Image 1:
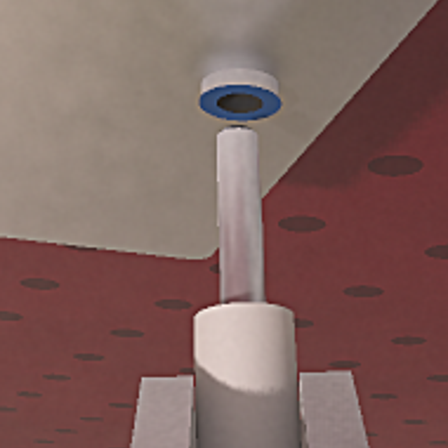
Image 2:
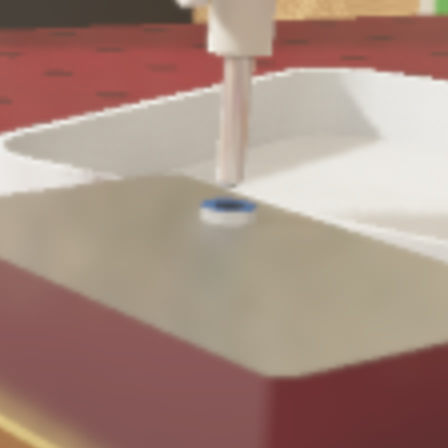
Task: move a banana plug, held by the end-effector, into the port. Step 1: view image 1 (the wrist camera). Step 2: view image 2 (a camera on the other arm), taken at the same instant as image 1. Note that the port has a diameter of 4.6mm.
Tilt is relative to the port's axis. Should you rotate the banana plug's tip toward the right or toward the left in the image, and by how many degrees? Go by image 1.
Toward the right, 4°
